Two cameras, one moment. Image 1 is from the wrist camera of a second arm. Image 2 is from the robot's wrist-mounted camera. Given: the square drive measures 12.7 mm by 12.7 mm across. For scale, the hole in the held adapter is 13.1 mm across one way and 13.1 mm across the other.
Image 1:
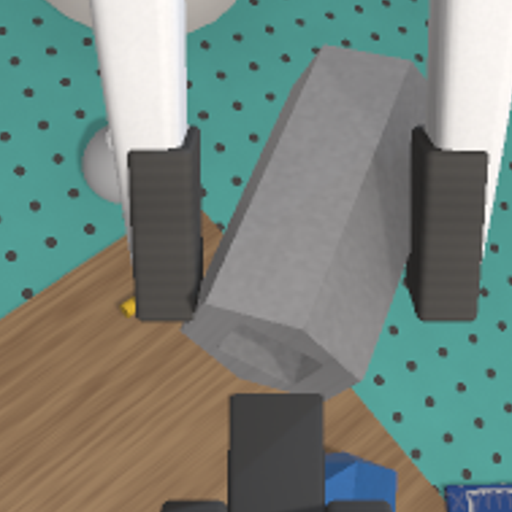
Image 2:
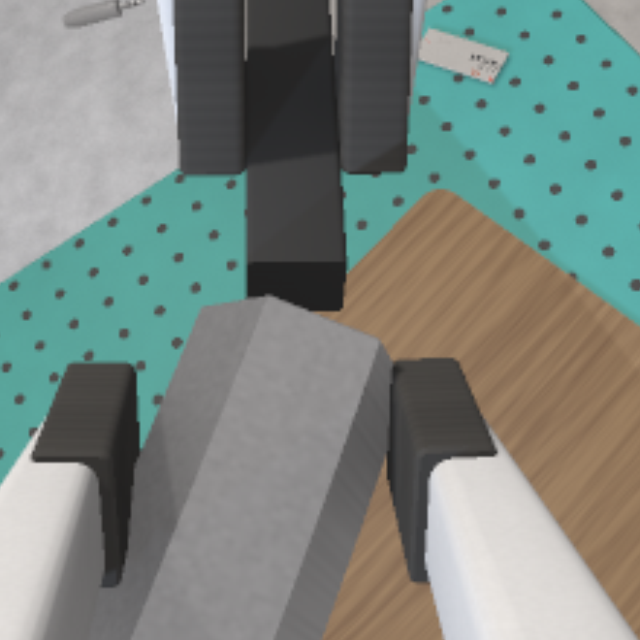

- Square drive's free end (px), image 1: x=276, y=404
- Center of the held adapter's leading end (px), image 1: x=268, y=355
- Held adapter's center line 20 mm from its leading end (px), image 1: x=315, y=241
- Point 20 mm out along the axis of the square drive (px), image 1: x=276, y=269
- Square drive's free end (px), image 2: x=295, y=287
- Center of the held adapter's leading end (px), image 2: x=305, y=346
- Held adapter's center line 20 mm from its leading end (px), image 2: x=251, y=491
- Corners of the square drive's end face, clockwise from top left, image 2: x=245, y=262, x=347, y=261, x=342, y=311, x=247, y=312
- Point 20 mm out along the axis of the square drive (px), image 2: x=299, y=430
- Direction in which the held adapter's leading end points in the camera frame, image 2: [0.34, -0.82, 0.46]
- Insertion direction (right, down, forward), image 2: [-0.01, -0.81, 0.59]
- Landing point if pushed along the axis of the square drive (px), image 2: x=304, y=295
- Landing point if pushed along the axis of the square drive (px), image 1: x=268, y=407
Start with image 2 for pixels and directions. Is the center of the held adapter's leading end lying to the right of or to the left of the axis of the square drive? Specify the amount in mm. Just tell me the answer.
1.1 mm right
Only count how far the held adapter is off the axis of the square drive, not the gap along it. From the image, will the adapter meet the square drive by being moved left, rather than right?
Yes
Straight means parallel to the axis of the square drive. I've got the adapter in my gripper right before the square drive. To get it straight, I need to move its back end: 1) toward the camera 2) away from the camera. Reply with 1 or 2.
1
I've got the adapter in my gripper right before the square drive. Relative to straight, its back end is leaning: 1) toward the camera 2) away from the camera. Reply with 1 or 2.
2
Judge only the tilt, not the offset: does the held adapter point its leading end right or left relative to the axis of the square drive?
Right
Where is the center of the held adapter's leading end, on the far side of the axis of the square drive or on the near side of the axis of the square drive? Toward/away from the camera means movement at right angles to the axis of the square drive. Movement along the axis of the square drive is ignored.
Far side
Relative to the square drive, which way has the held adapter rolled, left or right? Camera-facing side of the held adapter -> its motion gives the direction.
Left
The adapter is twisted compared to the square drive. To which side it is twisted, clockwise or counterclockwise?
Counterclockwise
